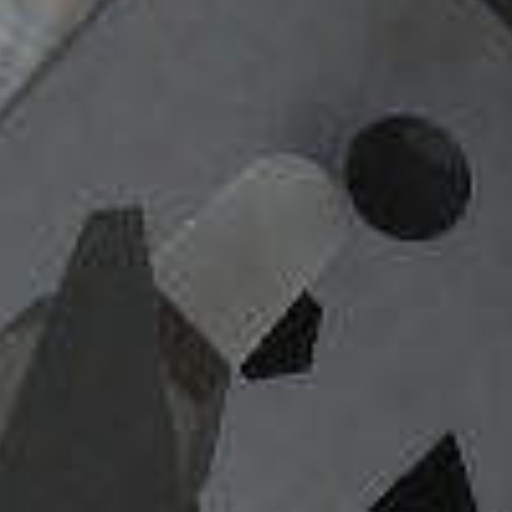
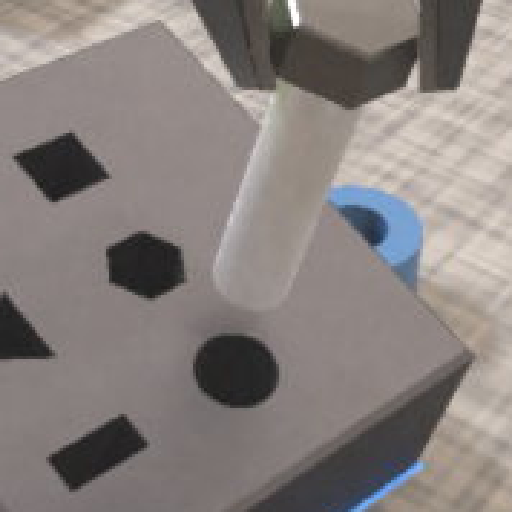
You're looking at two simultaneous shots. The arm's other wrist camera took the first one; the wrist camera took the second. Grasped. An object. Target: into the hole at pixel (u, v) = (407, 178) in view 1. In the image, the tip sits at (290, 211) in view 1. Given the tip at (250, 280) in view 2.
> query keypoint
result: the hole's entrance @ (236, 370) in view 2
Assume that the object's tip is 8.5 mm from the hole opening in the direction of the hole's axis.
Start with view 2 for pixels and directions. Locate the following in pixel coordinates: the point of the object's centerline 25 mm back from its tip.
(294, 162)
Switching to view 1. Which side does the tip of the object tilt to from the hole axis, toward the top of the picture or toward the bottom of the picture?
Down
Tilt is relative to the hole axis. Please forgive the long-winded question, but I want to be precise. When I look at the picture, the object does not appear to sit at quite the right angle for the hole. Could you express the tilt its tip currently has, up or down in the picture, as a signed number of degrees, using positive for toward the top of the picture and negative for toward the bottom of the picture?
-2°
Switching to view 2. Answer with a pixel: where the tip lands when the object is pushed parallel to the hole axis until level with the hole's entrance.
(239, 315)
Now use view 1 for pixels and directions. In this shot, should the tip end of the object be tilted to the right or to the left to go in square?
It should be tilted to the left.
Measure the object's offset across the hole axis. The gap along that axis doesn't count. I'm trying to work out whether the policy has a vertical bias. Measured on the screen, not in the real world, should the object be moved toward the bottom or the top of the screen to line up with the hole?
Top
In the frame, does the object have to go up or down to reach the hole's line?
It has to go up in the frame.
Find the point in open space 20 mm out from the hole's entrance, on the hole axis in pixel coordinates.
(360, 252)
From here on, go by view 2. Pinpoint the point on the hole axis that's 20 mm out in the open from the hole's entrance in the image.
(264, 286)
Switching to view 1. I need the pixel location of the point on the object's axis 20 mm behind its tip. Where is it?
(223, 281)
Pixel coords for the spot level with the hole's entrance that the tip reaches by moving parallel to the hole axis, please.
(312, 181)
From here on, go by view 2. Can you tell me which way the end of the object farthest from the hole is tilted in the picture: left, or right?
Right
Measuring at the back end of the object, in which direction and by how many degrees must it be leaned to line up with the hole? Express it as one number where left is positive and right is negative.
+2°
